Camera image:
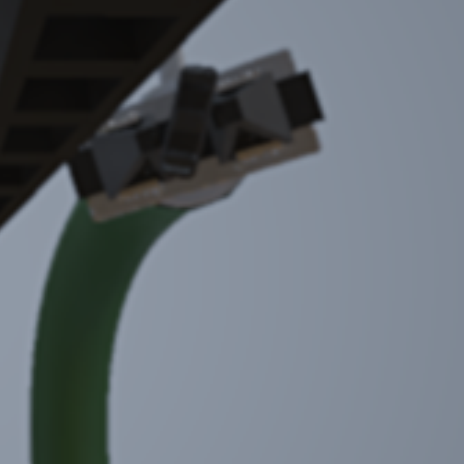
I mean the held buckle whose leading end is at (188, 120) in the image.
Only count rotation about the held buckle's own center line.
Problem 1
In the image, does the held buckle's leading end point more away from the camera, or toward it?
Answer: Toward
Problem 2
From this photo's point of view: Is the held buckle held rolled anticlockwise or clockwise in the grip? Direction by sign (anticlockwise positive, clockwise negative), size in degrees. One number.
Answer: -28.7
